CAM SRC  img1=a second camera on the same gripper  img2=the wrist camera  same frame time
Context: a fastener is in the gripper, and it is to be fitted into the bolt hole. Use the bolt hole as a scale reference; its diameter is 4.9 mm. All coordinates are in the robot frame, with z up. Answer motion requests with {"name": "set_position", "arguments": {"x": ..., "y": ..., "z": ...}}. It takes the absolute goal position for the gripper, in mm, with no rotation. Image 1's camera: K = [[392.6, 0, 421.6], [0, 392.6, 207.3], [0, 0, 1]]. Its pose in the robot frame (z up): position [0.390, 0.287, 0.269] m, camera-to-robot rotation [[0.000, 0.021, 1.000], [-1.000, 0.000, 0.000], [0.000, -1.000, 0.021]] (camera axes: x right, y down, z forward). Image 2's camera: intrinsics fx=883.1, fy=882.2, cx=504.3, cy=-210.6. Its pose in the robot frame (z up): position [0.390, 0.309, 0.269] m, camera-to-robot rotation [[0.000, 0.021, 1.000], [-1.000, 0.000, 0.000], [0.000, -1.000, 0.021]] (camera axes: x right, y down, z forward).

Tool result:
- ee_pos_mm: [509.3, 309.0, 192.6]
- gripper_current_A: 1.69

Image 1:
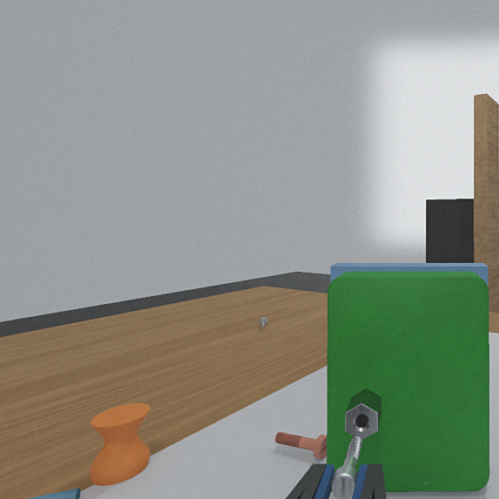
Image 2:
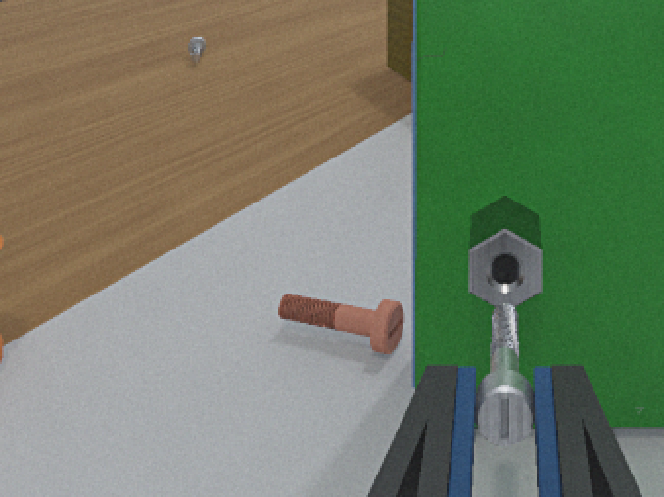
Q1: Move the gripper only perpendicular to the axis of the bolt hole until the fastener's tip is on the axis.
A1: {"name": "set_position", "arguments": {"x": 509.3, "y": 308.9, "z": 193.6}}
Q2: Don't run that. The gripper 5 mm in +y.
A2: {"name": "set_position", "arguments": {"x": 509.3, "y": 314.0, "z": 192.6}}
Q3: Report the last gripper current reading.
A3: 1.69 A
